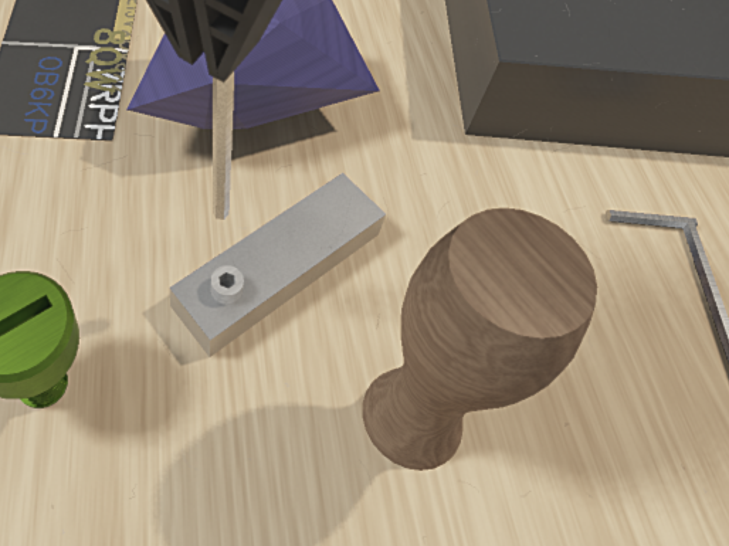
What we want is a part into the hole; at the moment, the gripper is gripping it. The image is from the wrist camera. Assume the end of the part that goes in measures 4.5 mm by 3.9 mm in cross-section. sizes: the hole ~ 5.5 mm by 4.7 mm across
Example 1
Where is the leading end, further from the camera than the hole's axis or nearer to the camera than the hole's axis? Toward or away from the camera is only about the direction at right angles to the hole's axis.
further
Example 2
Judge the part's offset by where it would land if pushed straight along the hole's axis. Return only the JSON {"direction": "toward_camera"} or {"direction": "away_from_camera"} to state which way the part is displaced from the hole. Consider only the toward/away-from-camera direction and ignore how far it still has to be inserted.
{"direction": "away_from_camera"}
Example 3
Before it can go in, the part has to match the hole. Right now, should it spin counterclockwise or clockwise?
clockwise
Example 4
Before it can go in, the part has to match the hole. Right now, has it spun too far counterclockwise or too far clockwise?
counterclockwise
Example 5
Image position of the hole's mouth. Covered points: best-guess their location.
[227, 280]
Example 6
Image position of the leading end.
[220, 213]
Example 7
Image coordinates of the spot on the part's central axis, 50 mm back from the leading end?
[223, 93]
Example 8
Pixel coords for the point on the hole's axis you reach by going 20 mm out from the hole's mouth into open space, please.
[229, 247]
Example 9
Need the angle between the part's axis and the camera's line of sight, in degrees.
31°
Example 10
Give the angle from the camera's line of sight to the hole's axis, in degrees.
27°
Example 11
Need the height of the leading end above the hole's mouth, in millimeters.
32.3 mm
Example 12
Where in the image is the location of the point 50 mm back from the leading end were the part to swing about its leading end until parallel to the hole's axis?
[226, 90]
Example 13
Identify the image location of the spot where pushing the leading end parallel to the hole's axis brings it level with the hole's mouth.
[218, 269]
